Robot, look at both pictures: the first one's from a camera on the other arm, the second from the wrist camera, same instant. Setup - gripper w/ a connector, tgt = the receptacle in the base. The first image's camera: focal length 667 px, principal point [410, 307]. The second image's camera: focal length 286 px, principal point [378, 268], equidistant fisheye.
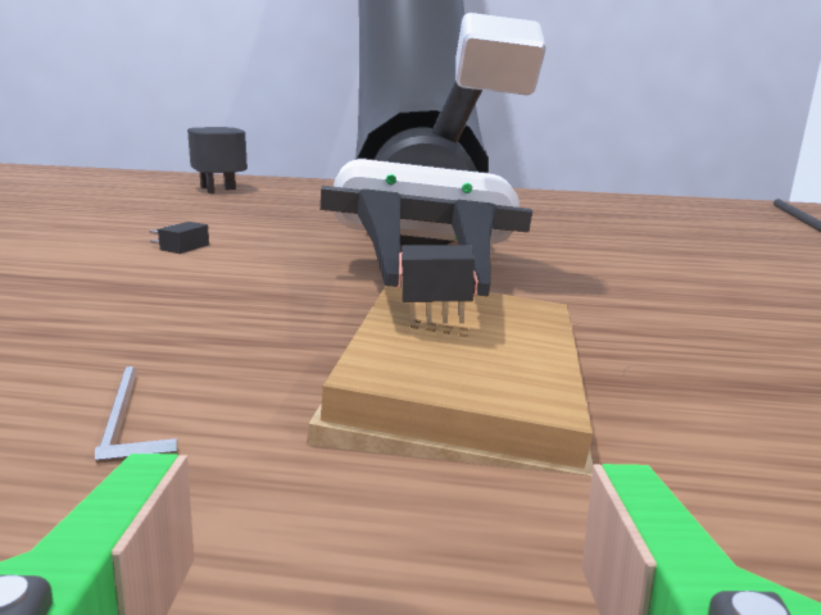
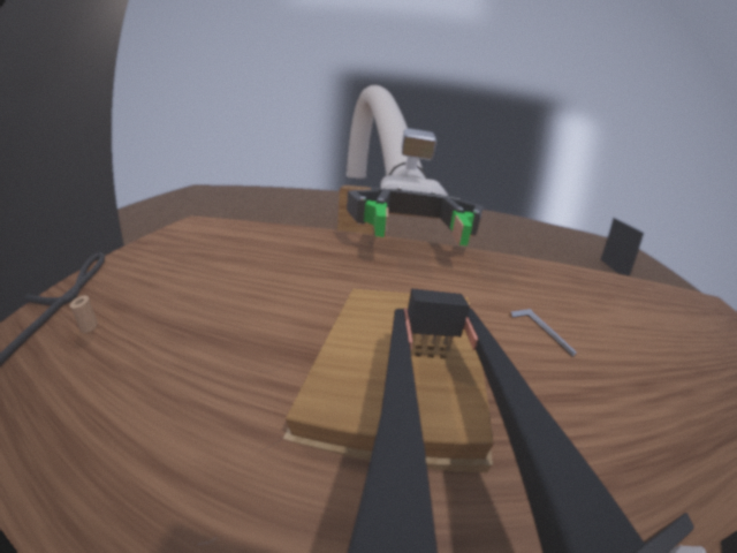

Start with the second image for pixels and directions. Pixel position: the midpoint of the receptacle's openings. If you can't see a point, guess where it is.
[424, 351]

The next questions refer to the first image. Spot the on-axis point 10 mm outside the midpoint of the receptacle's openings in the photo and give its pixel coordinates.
[443, 298]

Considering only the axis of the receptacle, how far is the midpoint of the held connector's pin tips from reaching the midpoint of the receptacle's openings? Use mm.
2.9 mm

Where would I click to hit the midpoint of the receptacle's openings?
[439, 327]

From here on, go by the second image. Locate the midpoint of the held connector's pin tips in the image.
[428, 346]

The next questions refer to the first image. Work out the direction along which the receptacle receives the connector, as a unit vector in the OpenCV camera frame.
[-0.11, 0.93, 0.35]

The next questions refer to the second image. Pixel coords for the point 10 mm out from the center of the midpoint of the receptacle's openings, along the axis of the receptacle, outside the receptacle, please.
[426, 332]

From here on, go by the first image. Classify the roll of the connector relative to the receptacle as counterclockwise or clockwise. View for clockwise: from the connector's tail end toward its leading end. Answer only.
Counterclockwise

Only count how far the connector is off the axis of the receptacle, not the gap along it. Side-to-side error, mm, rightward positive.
-1.3 mm

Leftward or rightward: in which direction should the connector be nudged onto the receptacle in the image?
Rightward

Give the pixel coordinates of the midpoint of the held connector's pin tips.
[436, 318]

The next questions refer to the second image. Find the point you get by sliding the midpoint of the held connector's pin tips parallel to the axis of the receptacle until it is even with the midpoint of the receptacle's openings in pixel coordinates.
[427, 351]

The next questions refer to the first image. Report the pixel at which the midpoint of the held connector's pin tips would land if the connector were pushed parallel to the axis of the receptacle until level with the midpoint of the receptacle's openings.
[435, 327]

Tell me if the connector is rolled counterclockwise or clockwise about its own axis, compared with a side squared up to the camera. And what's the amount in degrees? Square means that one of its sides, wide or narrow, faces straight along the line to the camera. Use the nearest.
Counterclockwise, 3 deg

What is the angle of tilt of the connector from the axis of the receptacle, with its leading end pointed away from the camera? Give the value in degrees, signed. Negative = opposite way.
+6

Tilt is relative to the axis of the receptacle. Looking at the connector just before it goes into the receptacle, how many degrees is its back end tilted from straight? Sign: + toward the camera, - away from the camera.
+6°

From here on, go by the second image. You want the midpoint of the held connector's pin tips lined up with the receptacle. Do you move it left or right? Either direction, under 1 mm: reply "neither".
Left
